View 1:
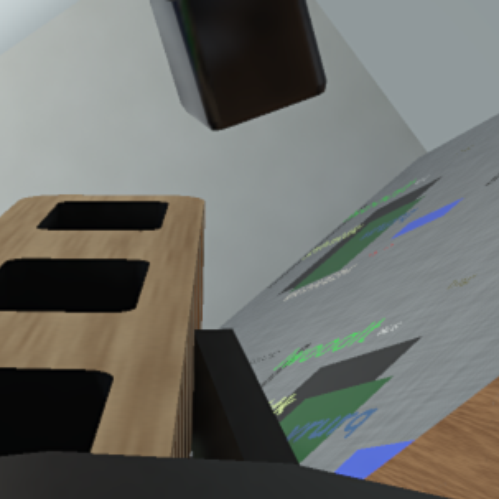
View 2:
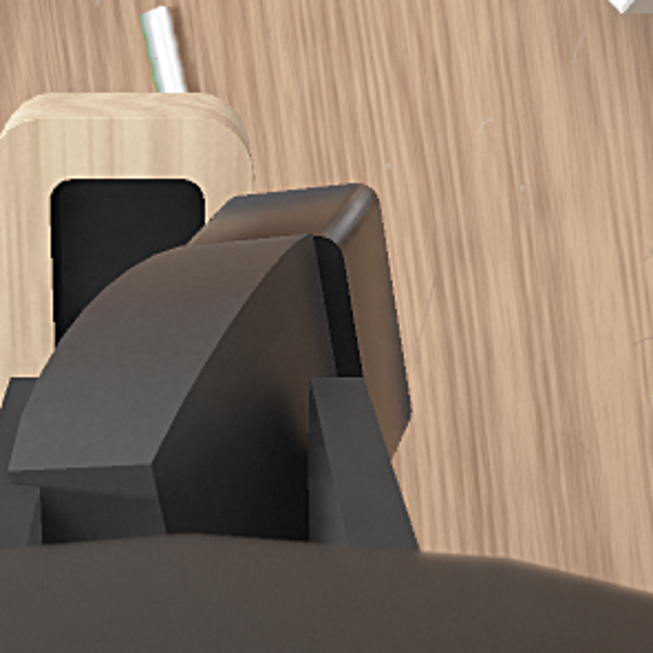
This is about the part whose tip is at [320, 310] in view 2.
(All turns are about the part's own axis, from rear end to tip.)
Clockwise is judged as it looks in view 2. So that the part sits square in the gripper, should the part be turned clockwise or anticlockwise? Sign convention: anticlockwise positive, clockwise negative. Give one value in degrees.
-12

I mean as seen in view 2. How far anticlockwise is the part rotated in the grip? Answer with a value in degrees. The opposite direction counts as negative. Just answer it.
+12
